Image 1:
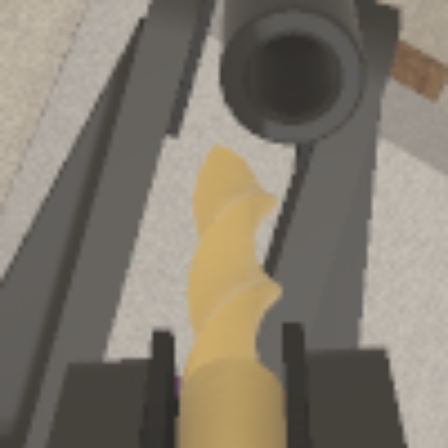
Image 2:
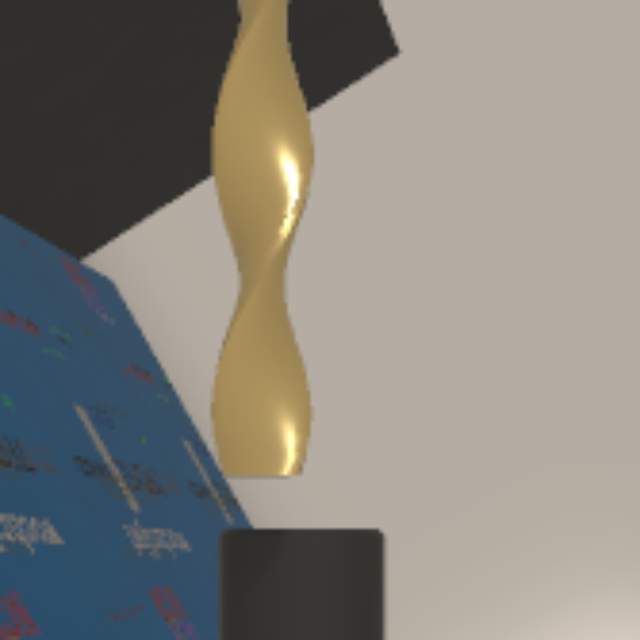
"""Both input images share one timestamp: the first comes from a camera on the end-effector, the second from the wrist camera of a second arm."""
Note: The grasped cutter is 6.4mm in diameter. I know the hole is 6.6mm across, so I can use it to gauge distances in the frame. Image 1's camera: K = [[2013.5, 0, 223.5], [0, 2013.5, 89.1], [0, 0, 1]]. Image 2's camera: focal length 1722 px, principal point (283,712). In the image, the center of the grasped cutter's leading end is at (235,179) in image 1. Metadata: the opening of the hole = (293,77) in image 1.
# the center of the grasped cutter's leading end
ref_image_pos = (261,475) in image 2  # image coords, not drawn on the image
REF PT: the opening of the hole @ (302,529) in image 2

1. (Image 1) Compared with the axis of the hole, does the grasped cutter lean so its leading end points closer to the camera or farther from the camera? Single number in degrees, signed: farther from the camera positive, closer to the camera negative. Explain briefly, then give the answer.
Leading end at (235,179)
30 mm back along its center line: (233,350)
If it were straight, that would be at (231,344)
The difference has a component of 5.3 px farther from the camera
At about 14.54 px/mm, that's 5.3 / 14.54 = 0.4 mm
Its rear end leans asin(0.4 / 30) = 1° that way, so its leading end points closer to the camera
So: -1
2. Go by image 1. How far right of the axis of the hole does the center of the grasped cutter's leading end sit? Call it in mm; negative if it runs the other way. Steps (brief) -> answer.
Leading end at (235,179), hole at (293,77)
Gap along the axis ≈ 3.3 mm
Pushed straight in, it lands at (236,164)
Its miss has a component of 58.0 px left
Scale that way ≈ 12.83 px/mm
Offset = 58.0 / 12.83 = 4.5 mm
So: -4.5
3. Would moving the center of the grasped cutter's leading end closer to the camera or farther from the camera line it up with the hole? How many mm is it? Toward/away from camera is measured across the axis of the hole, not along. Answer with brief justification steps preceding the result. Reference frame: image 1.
Image 1: leading end at (235,179), hole at (293,77)
Image 2: leading end at (261,475), hole at (302,529)
Let g be the gap along the axis, d the offset away from image 1's camera, and s the offset to the right in image 1
s ≈ -4.5 mm
In image 1 it looks 7.5 mm out along the axis: 0.3 g + 0.95 d + 0.05 s = 7.5
In image 2 it looks 3.4 mm out along the axis: 1.0 g + 0.01 d = 3.4
Solving: g = 3.3 mm, d = 7.1 mm
So: 7.1 mm closer
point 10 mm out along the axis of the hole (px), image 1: (295,118)
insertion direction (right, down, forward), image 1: [0.01, -0.30, 0.95]
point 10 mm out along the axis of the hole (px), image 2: (302,380)
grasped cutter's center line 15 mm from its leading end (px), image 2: (262,234)
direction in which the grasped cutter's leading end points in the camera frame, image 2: [-0.01, 0.99, 0.10]
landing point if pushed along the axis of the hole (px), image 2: (261,527)
